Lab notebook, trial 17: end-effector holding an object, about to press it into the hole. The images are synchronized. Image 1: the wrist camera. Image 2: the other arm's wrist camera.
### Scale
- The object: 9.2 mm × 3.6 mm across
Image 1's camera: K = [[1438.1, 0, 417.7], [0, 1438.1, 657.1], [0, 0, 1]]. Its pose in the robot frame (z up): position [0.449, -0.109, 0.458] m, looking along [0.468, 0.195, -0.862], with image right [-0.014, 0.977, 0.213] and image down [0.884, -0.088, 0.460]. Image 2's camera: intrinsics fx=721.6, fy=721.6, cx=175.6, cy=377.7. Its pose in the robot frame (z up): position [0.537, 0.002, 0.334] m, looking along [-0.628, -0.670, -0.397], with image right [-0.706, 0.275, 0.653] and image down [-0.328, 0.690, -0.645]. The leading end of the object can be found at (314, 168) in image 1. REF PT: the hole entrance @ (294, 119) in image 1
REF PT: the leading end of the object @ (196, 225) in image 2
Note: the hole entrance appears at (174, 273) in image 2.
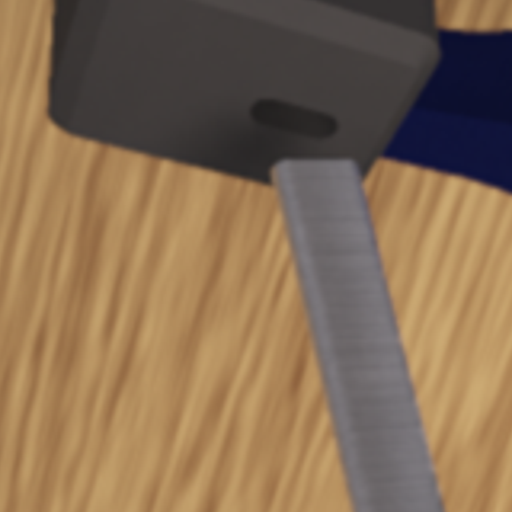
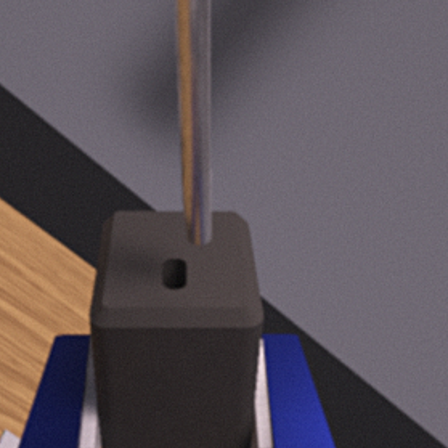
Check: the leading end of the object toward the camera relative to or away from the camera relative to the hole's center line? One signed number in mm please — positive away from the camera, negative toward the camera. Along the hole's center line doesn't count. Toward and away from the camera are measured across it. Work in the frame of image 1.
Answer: -3
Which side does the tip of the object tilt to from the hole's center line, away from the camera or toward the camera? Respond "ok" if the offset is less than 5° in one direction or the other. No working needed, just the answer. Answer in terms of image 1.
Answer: Toward
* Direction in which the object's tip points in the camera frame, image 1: [-0.23, -0.95, 0.23]
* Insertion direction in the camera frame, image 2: [0.00, 0.77, 0.64]
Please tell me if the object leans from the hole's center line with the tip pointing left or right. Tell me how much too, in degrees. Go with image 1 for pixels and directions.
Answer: 11° left
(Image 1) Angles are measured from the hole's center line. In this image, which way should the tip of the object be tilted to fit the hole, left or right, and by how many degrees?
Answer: Right, 11 degrees
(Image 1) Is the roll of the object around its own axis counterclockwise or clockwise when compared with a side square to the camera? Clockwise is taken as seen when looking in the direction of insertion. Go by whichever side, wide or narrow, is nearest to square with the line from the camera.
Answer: Clockwise
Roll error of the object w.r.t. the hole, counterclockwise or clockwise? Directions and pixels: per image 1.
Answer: Counterclockwise
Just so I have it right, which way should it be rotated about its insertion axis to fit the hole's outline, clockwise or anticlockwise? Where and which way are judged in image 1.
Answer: Clockwise
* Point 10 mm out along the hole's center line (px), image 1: (296, 196)
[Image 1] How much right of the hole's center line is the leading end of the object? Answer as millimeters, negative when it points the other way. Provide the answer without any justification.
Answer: 2
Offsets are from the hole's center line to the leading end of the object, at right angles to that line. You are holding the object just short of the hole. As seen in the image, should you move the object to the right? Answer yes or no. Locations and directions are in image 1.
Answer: No
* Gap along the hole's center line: 9 mm
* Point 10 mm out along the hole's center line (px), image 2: (174, 216)
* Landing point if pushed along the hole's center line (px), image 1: (312, 99)
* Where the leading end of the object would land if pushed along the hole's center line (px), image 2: (195, 275)
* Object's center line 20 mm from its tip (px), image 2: (193, 105)
